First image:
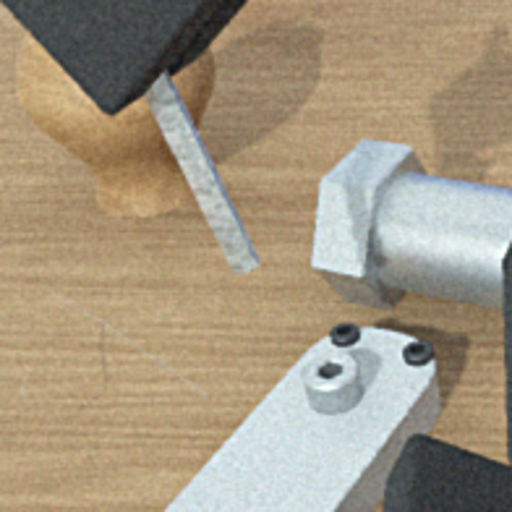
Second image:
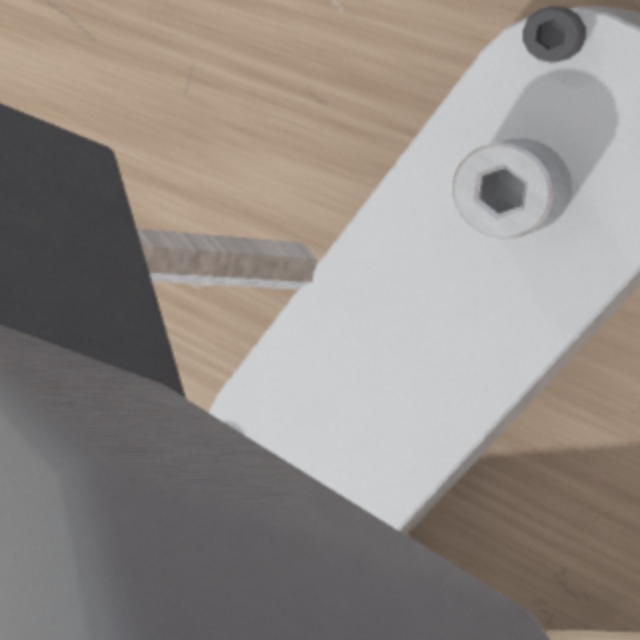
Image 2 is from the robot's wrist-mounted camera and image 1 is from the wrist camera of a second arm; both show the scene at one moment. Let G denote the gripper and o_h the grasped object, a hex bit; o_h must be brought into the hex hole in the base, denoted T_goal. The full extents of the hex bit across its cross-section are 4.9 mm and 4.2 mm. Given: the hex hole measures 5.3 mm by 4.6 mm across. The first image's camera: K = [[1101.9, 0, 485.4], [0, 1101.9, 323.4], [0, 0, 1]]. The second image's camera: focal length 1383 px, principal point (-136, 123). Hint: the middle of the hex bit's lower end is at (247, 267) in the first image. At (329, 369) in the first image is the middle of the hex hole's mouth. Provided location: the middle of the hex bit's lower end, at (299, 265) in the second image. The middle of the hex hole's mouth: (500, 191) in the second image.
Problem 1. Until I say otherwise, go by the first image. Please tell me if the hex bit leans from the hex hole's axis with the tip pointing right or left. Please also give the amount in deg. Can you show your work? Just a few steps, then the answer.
Tip at (247, 267)
30 mm back along its center line: (166, 104)
If it were straight, that would be at (206, 106)
The difference has a component of 39.5 px left
At about 6.7 px/mm, that's 39.5 / 6.7 = 5.9 mm
Its back end leans asin(5.9 / 30) = 11° that way, so its tip points right
So: 11 degrees right
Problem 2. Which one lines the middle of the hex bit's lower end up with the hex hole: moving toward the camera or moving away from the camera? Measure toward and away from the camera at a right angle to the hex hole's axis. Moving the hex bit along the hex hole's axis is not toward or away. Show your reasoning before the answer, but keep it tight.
The first image: tip at (247, 267), hex hole at (329, 369)
The second image: tip at (299, 265), hex hole at (500, 191)
Let g be the gap along the axis, d the offset away from the first image's camera, and s the offset to the right in the first image
s ≈ -9.9 mm
In the first image it looks 19.5 mm out along the axis: 0.77 g + 0.63 d + 0.02 s = 19.5
In the second image it looks 1.3 mm across the axis (down is positive): -0.96 d + 0.28 s = 1.3
Solving: g = 29.1 mm, d = -4.2 mm
So: Away
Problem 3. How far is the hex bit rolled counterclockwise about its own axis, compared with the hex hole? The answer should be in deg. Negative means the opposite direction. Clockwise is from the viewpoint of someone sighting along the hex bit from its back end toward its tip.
0
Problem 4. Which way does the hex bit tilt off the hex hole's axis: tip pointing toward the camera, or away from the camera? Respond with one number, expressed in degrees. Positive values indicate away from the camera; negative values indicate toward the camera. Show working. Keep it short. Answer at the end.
If it were straight, the hex bit would be seen about 57° from end-on
It's seen about 68° from end-on
Its back end leans 68 - 57 = 11° away from the camera, so its tip points toward the camera
So: -11
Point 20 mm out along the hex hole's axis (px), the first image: (311, 283)
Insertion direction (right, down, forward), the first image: [0.08, 0.78, 0.62]
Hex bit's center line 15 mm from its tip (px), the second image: (198, 258)
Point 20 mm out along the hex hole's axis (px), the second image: (429, 213)
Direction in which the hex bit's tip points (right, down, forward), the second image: [0.82, 0.10, 0.56]
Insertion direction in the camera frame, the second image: [0.69, -0.07, 0.72]
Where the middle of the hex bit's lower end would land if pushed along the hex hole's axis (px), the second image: (414, 229)
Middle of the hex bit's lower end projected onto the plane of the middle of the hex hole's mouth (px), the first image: (280, 395)
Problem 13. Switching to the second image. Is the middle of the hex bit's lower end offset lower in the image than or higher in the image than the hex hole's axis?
Lower
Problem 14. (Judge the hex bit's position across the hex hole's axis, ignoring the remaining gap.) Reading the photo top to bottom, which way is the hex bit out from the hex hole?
Toward the bottom
